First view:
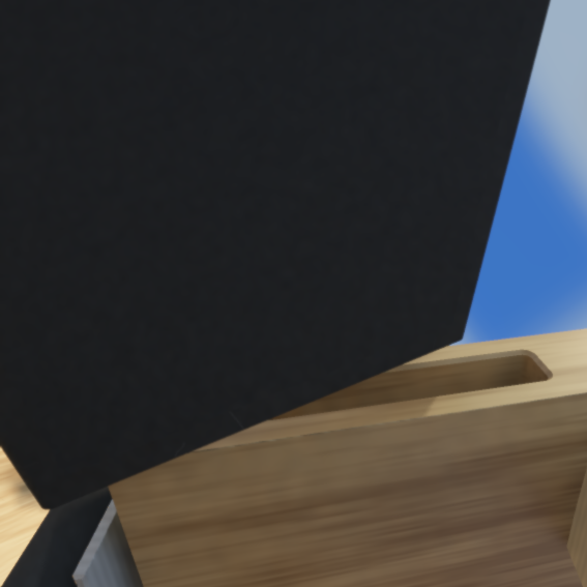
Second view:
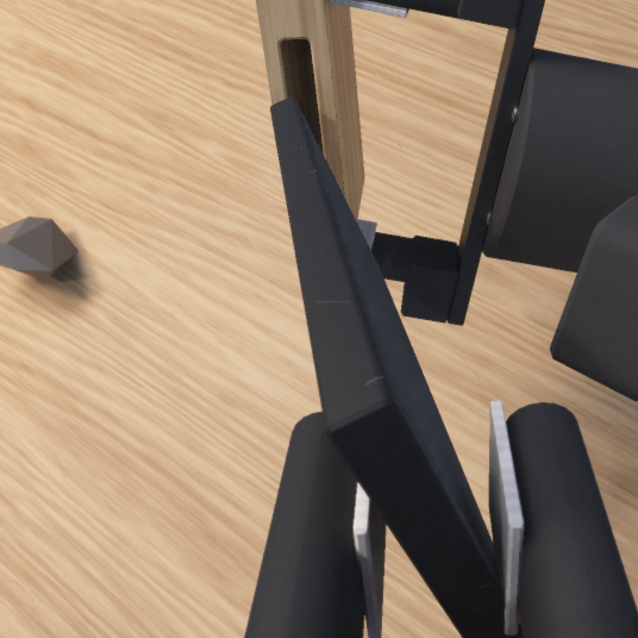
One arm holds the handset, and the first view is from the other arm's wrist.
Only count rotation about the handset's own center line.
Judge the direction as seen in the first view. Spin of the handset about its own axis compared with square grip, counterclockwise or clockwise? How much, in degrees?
counterclockwise, 19°

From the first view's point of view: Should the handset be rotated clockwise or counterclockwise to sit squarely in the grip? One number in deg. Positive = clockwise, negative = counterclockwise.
19

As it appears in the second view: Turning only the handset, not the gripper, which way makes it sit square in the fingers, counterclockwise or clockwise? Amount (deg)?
clockwise, 19°

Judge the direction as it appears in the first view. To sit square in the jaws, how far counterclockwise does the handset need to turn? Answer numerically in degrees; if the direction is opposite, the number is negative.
-19
